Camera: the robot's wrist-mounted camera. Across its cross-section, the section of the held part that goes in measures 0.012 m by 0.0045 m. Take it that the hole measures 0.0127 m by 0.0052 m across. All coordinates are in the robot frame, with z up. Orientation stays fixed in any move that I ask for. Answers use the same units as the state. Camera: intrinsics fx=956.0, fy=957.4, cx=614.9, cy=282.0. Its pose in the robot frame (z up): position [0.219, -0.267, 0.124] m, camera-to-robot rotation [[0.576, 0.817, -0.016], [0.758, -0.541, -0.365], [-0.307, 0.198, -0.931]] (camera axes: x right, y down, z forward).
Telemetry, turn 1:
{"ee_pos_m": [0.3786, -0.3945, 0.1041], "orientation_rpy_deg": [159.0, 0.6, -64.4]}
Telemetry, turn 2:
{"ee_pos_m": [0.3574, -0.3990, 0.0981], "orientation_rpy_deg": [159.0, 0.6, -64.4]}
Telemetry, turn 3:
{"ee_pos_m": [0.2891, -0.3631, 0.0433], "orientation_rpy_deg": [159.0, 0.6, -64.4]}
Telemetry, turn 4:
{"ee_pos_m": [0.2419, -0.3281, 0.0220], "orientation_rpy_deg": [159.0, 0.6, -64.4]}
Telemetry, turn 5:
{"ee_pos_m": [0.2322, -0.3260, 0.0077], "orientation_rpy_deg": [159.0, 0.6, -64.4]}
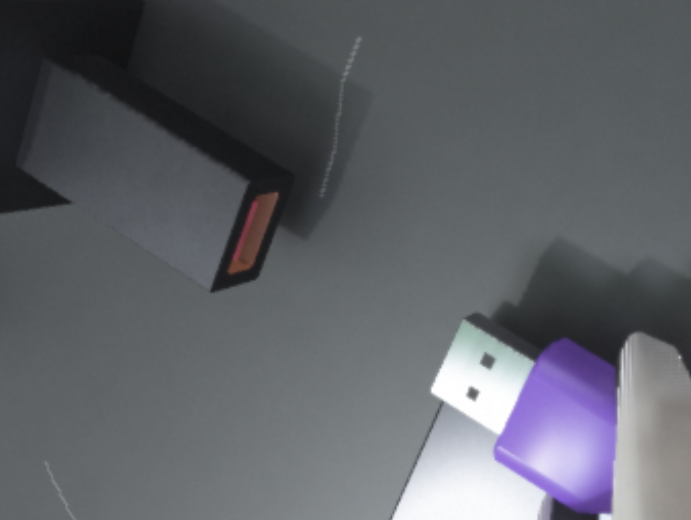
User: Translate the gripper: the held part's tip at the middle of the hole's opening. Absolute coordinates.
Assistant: [0.2019, -0.3417, 0.0077]
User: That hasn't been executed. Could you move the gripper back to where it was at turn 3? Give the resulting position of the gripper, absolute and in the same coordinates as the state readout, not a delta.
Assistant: [0.2891, -0.3631, 0.0433]
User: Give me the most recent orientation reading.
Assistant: [159.0, 0.6, -64.4]
